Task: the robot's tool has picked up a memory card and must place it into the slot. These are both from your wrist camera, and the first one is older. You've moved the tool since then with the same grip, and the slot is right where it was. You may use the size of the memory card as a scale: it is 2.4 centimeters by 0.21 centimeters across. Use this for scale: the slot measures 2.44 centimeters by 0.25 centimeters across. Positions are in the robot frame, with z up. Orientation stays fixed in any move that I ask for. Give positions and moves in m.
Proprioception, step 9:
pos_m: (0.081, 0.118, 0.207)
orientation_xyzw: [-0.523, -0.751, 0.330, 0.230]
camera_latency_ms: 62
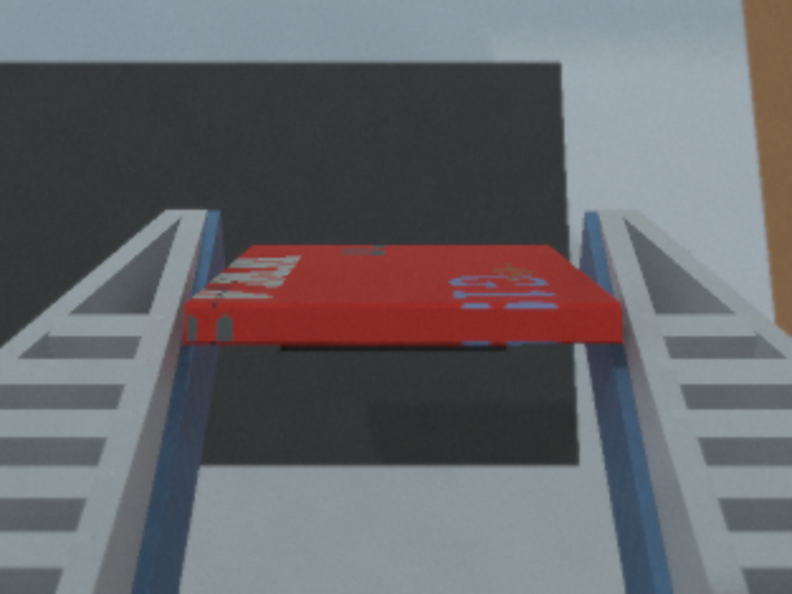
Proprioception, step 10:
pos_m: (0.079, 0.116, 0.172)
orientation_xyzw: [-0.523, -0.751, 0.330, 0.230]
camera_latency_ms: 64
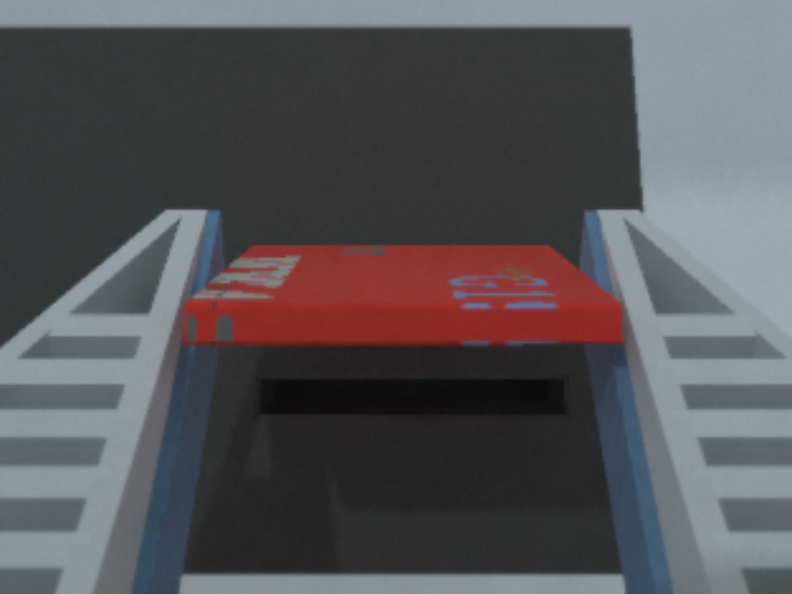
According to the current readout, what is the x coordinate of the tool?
0.079
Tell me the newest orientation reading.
[-0.523, -0.751, 0.330, 0.230]
